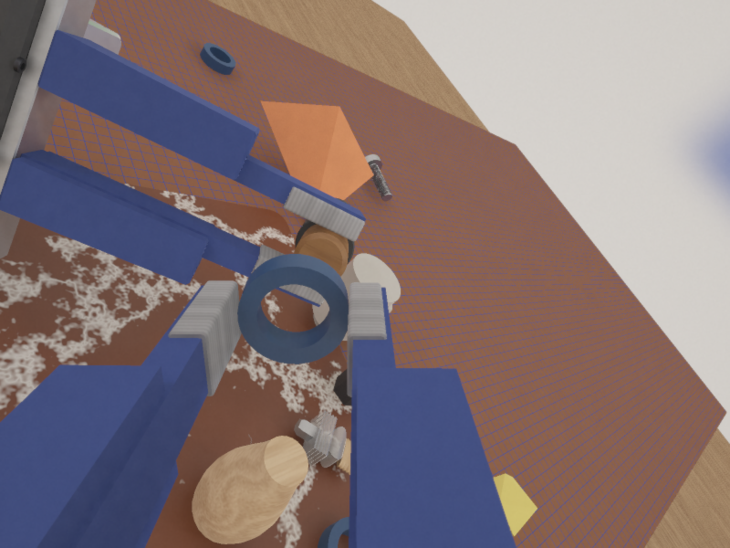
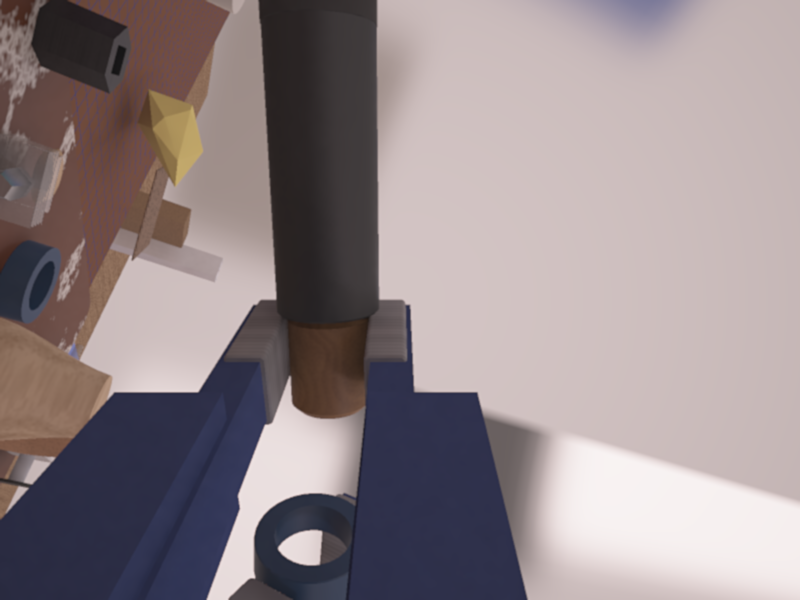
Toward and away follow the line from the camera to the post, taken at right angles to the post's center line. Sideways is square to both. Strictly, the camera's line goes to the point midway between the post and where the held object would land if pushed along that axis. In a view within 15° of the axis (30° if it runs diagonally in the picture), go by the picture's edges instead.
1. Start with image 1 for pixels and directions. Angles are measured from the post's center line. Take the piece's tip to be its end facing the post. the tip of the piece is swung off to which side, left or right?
left
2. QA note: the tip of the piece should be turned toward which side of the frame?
Right
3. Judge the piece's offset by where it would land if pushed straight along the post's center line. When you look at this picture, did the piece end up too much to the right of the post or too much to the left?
left
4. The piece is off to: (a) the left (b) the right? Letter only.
a
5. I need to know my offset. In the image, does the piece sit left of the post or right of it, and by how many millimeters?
Left of it, 3.2 mm
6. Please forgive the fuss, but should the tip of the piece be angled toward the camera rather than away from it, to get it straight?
No
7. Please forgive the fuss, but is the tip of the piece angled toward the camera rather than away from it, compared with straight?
Yes
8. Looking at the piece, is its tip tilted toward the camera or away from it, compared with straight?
toward
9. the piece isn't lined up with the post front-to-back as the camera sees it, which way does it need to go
forward, toward the camera
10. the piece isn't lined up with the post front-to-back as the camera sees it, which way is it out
back, away from the camera
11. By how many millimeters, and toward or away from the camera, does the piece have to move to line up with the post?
5.7 mm toward the camera.
